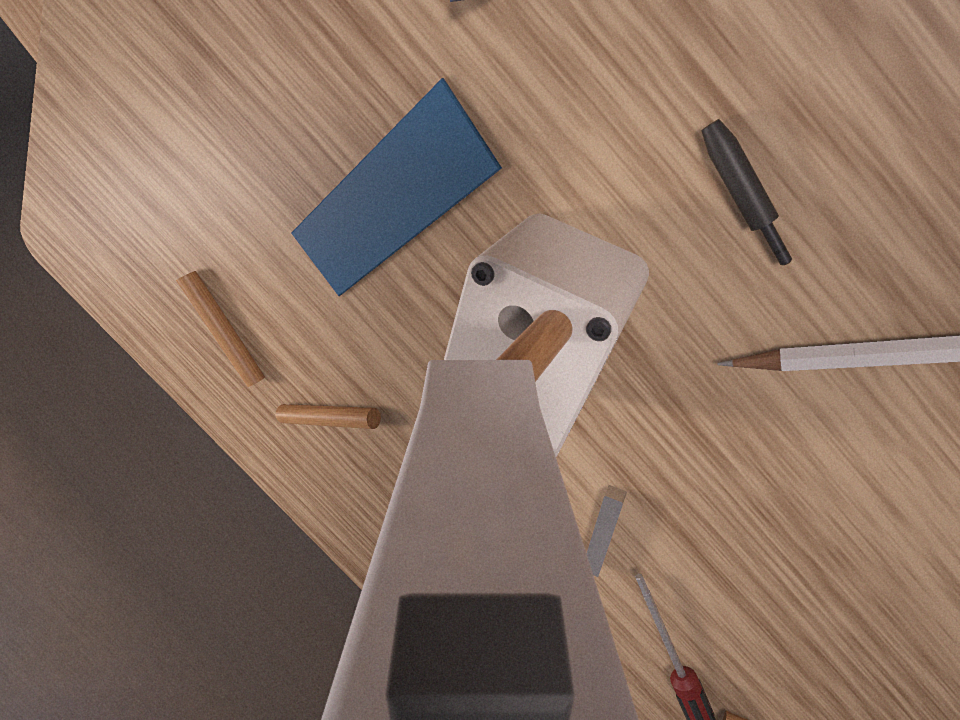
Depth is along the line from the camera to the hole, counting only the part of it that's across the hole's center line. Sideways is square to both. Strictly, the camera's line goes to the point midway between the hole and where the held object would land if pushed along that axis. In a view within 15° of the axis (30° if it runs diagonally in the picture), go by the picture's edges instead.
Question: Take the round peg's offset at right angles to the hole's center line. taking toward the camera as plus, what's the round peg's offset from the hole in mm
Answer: +8.5 mm

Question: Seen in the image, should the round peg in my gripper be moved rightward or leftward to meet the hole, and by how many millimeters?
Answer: Leftward, 9.5 mm

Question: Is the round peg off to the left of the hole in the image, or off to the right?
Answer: It's off to the right.

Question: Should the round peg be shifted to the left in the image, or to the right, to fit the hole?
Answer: It should be shifted to the left.

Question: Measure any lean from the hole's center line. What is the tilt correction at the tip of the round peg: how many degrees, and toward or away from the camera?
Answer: 5° toward the camera

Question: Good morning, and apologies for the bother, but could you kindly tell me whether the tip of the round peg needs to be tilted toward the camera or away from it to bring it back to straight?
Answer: Toward

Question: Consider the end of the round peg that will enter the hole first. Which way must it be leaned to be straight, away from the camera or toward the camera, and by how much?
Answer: Toward the camera, 5°
